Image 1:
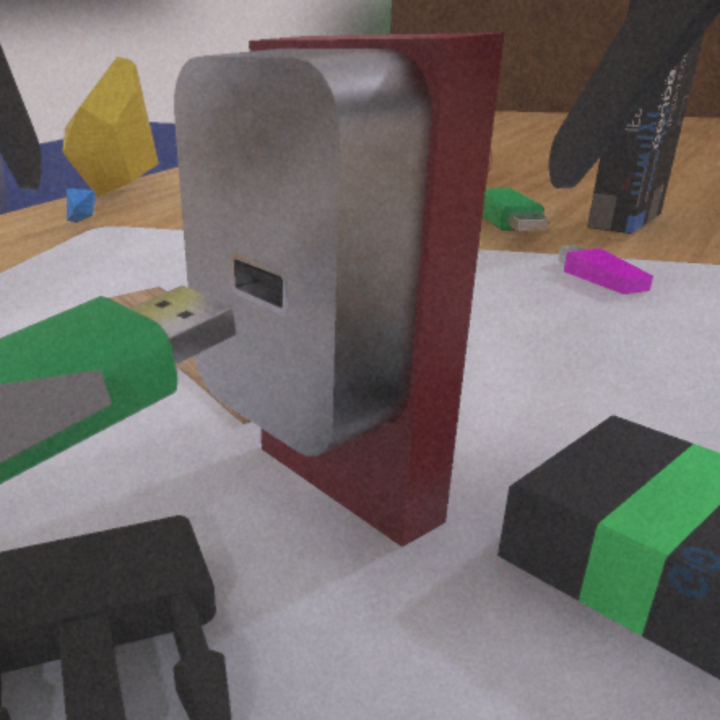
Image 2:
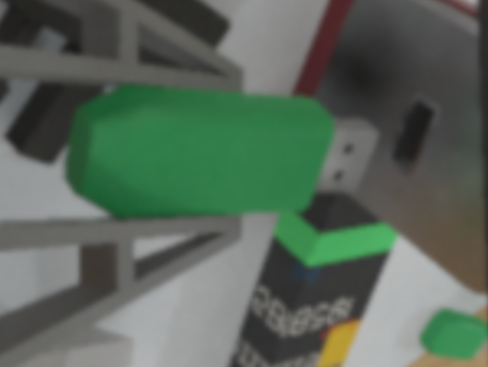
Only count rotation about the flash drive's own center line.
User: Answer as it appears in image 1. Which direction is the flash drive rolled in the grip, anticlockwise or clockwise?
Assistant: clockwise
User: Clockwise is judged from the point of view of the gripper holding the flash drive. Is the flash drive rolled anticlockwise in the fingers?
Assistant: no
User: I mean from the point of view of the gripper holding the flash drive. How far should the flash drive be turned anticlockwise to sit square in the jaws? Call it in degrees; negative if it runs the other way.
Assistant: 30
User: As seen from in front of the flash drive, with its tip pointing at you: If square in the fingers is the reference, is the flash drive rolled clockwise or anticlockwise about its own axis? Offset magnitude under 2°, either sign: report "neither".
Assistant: anticlockwise
